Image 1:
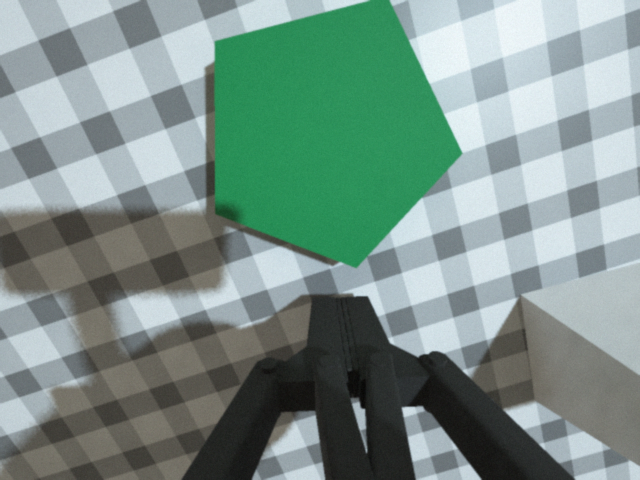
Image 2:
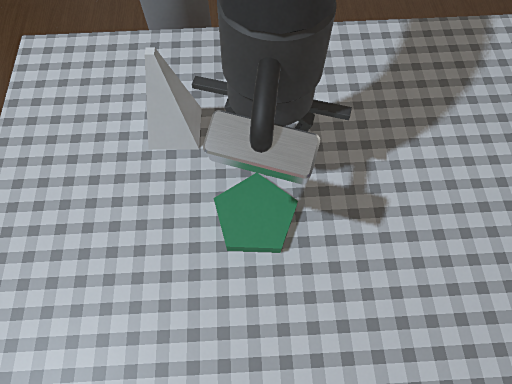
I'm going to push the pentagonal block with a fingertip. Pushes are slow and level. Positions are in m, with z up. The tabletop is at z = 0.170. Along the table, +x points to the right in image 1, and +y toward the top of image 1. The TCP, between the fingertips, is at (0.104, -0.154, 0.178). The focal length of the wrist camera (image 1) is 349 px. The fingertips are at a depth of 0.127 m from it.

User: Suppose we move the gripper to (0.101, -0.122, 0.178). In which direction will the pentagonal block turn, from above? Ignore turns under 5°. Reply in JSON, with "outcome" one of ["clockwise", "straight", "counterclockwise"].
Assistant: {"outcome": "straight"}
